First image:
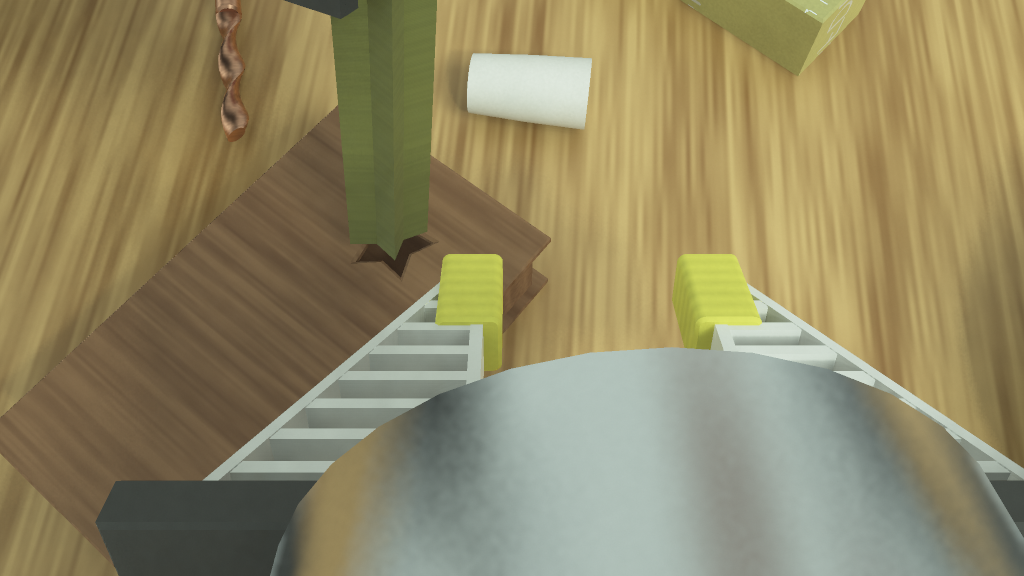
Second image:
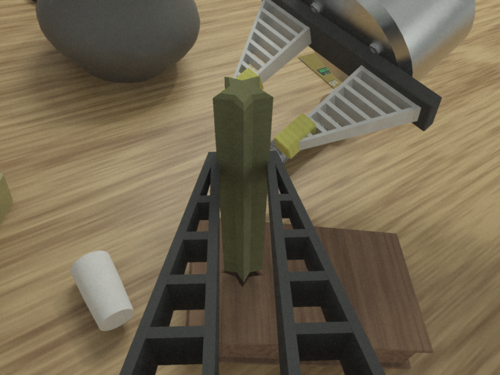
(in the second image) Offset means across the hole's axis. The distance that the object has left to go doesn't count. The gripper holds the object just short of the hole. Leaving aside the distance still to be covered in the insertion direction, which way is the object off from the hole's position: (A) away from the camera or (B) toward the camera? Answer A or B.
B
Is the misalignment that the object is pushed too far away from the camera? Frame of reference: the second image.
No
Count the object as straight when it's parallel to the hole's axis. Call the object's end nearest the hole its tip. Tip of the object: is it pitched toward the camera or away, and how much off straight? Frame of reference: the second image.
Away, 3.4°
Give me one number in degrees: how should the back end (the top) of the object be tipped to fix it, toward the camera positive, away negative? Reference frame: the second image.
-3.4°
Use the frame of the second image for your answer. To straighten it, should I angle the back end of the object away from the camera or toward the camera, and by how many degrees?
Away from the camera, 3.4 degrees
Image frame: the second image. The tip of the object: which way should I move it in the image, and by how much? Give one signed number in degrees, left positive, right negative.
9.9°
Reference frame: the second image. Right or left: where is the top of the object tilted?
left
